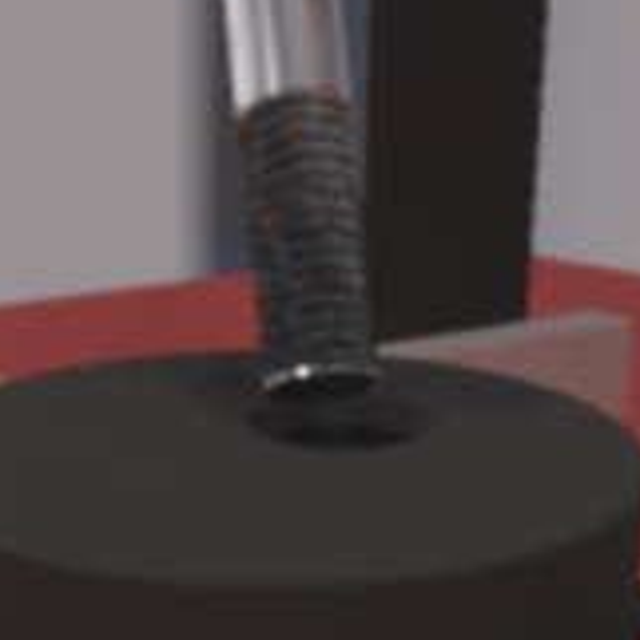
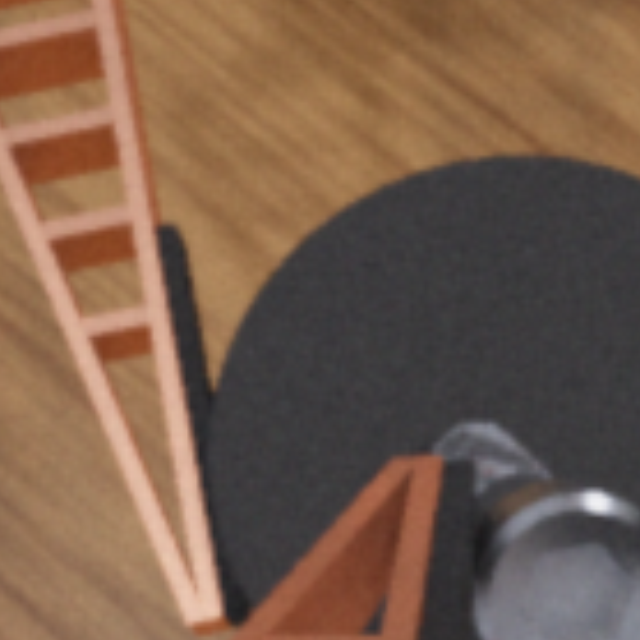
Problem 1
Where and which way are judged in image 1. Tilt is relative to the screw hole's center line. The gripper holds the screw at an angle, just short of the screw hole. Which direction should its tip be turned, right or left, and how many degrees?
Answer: Left, 7 degrees

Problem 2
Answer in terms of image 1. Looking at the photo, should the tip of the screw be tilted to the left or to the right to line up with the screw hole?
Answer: To the left.

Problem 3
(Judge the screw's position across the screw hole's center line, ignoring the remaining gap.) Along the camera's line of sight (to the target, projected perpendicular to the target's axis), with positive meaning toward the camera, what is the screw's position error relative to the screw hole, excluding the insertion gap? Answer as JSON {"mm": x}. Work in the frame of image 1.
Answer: {"mm": 2.2}

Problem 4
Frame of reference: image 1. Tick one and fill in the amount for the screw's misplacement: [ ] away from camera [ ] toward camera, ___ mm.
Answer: Toward camera, 2.2 mm

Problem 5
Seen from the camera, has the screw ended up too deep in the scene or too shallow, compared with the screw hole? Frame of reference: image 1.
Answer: Too shallow

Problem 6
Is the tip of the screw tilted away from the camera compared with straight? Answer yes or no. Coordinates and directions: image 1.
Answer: no

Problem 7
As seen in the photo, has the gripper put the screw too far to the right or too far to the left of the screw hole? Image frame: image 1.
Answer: It has put it too far to the left.
